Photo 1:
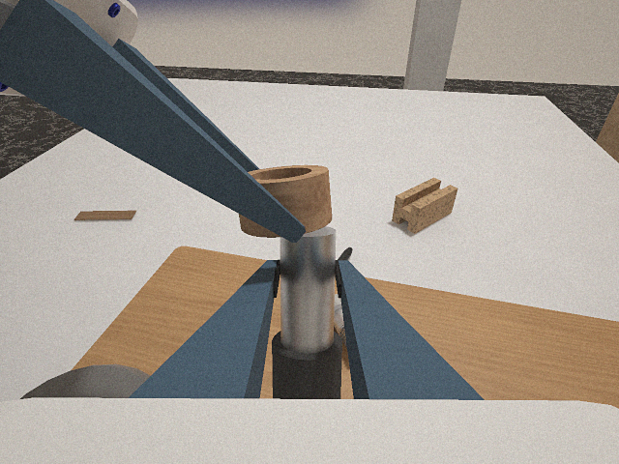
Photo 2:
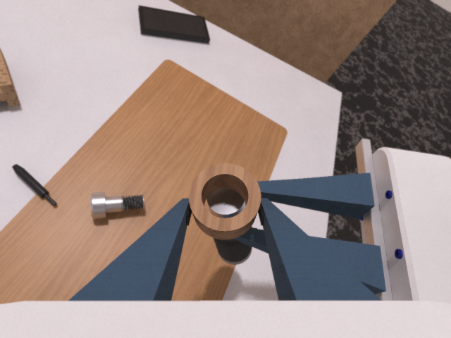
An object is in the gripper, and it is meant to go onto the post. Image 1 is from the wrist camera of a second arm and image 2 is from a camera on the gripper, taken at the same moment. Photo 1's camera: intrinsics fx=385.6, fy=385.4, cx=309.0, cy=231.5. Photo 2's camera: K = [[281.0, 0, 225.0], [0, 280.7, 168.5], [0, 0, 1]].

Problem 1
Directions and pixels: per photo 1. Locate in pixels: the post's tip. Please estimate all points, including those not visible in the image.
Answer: [307, 230]
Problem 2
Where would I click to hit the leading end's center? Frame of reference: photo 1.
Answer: [286, 222]
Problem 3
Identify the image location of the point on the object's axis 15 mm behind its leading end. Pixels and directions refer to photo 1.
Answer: [282, 183]
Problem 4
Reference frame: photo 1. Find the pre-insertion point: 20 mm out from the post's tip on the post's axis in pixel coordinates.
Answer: [308, 177]
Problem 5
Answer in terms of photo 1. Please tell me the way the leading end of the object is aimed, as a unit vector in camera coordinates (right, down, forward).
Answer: [0.09, 0.95, 0.31]
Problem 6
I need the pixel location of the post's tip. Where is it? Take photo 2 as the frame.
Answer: [225, 196]
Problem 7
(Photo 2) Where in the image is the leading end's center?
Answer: [224, 207]
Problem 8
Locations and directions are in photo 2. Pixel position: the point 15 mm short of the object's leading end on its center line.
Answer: [224, 197]
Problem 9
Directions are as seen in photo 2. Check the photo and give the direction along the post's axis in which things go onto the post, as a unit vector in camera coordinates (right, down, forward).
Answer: [0.08, 0.54, 0.84]
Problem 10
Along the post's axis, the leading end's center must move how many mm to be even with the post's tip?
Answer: 3 mm
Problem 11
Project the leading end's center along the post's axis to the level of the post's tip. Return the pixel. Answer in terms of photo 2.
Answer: [225, 210]
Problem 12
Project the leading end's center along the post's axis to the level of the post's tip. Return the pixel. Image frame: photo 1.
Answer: [286, 230]
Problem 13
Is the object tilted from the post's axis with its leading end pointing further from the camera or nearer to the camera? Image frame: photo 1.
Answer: further
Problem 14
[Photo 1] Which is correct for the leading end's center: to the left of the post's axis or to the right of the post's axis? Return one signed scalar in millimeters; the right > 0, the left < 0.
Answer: -8
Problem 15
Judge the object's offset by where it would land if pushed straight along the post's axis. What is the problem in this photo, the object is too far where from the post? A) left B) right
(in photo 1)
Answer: A
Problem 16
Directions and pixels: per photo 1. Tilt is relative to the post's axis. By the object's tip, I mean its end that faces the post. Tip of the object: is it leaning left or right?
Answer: Right.
